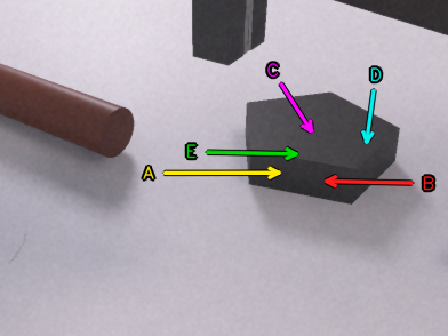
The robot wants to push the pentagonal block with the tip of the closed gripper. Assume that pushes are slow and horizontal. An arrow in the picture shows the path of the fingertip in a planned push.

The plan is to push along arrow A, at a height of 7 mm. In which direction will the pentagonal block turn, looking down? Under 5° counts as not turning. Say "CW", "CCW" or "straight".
CCW
